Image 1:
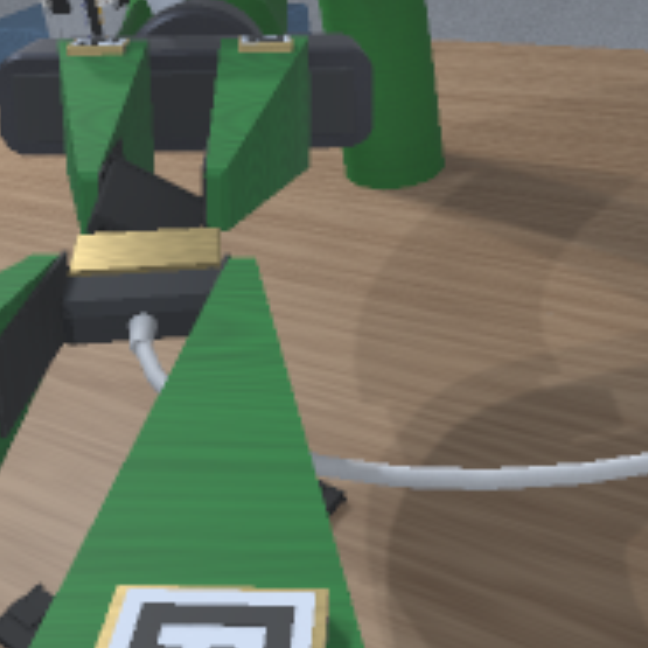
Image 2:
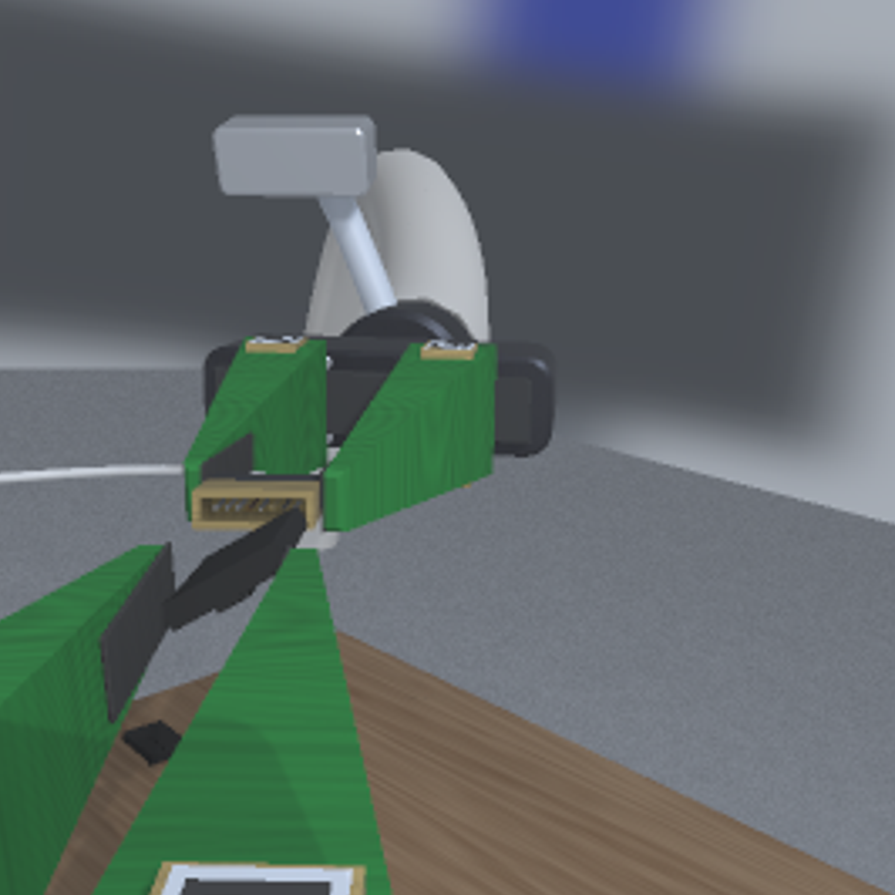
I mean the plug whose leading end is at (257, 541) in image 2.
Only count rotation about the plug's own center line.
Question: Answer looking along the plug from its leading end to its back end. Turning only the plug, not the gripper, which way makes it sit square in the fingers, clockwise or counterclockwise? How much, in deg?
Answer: Counterclockwise, 30.6°

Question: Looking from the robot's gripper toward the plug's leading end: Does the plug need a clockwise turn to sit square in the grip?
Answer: Yes

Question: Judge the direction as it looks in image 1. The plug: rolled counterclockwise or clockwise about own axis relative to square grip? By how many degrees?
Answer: Clockwise, 30.6°
